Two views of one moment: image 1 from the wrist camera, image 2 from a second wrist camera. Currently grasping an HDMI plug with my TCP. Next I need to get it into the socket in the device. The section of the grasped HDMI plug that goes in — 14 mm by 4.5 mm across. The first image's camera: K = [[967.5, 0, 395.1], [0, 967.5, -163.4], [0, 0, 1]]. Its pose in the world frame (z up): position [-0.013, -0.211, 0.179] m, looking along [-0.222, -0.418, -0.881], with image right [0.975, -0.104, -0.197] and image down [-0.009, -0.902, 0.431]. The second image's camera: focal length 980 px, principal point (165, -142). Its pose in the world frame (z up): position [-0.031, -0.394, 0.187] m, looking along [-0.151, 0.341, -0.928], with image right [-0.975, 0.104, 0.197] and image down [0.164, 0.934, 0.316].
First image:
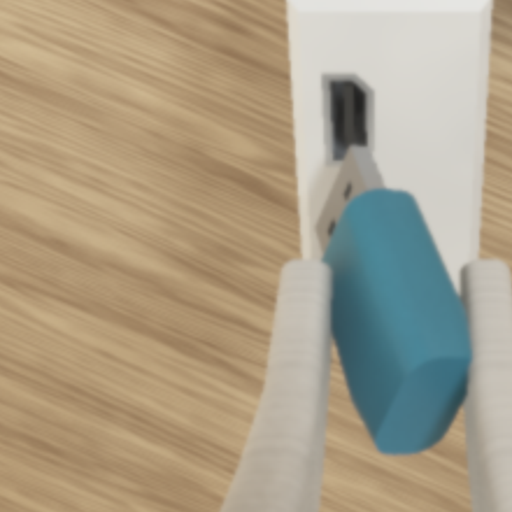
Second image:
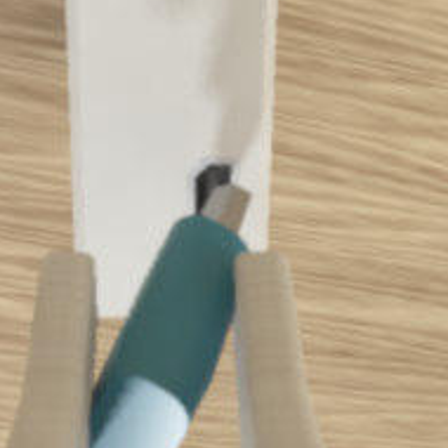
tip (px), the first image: (346, 186)
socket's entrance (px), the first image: (349, 120)
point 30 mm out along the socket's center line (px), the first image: (337, 310)
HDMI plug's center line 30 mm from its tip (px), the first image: (420, 389)
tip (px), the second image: (216, 221)
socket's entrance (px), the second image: (212, 208)
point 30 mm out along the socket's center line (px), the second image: (225, 392)
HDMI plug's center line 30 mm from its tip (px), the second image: (138, 415)
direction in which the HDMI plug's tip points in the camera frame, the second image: [0.30, -0.31, 0.90]
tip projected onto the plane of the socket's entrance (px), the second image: (213, 182)
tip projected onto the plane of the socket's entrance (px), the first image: (349, 143)

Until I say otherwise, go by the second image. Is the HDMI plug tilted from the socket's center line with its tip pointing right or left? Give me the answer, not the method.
right

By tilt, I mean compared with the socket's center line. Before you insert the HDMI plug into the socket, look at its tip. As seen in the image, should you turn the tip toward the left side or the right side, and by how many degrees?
The left side, 18 degrees

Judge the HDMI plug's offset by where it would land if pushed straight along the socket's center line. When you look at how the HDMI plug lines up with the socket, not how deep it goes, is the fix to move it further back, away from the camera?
Yes

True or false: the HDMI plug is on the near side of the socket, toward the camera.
True

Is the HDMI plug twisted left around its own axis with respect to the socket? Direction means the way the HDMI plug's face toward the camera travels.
no

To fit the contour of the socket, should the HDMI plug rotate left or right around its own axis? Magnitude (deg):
left, 22 degrees

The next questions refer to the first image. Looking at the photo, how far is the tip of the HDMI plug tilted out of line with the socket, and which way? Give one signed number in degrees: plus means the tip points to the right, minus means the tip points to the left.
-18°

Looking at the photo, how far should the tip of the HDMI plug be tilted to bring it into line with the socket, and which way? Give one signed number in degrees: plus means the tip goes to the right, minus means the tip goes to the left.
18°

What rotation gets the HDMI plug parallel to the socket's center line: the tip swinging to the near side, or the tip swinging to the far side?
near side

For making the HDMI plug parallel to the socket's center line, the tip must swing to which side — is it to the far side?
no
